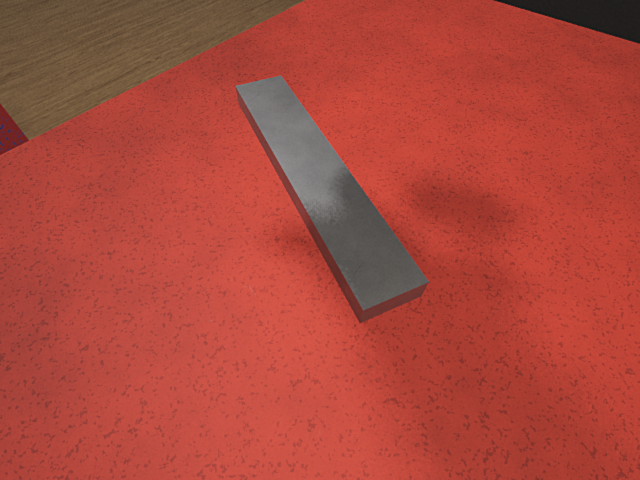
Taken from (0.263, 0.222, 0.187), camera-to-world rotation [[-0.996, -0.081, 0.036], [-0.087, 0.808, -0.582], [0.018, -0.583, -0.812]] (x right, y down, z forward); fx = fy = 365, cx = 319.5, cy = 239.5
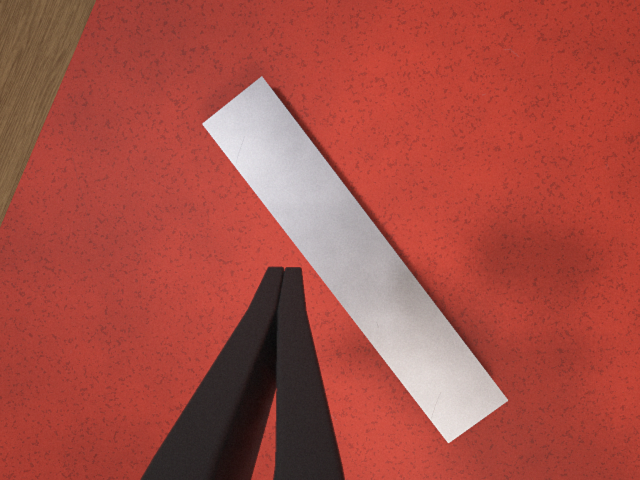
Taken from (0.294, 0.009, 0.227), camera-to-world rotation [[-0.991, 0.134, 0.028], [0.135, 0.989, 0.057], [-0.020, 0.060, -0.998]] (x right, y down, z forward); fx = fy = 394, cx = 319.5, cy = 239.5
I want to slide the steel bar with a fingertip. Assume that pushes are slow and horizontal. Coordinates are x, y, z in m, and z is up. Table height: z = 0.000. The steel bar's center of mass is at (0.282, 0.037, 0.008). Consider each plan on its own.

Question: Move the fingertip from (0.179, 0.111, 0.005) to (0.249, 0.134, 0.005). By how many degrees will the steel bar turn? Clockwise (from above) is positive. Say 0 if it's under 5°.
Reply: 17

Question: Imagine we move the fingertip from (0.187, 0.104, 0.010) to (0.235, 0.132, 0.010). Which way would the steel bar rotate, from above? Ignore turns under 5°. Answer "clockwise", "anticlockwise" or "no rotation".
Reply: clockwise

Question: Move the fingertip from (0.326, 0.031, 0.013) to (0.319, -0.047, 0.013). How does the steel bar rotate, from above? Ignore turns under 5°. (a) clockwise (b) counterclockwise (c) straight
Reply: a

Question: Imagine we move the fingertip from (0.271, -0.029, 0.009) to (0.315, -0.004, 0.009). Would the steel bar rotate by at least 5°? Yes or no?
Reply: Yes

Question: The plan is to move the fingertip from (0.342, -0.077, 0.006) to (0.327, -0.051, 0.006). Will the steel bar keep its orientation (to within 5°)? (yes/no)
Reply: yes

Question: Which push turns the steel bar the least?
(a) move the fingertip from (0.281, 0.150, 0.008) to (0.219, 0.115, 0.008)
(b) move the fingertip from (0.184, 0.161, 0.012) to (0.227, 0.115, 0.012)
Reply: (b)
